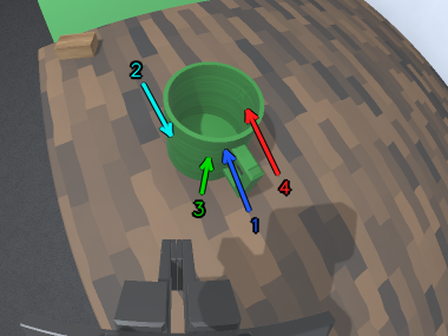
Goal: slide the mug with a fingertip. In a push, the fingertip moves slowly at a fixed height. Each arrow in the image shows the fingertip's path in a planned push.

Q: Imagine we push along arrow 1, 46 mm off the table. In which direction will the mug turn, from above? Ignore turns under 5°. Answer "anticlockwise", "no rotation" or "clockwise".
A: no rotation
